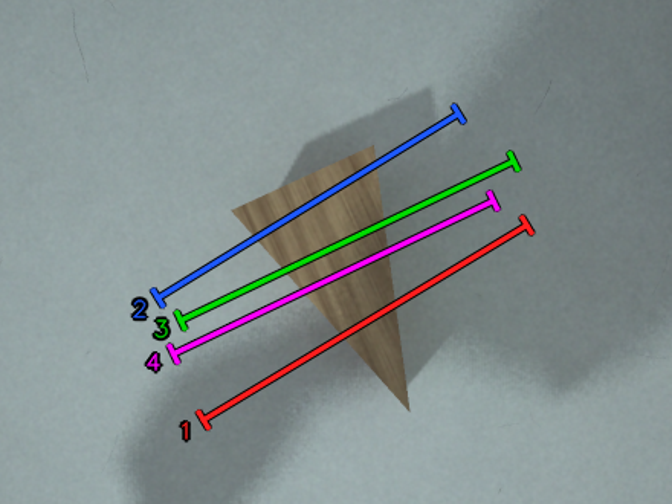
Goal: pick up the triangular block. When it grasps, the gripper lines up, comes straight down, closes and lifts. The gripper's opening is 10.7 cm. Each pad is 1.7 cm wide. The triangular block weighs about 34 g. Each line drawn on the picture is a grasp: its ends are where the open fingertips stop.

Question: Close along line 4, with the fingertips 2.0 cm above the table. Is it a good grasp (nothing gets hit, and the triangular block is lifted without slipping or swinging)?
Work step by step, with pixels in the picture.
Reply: Open fingertips: [173, 353] and [493, 200]
Way in: clear.
The fingers overlap it by 1.7 cm from their tips.
Width at the pads: 3.1 cm
Once gripped, the pads press on it about 15° from head-on.
Weight: about 34 g
Center of mass: [342, 258], 0.4 cm horizontally from the middle of where it's gripped
The pads can hold that.
Answer: Yes
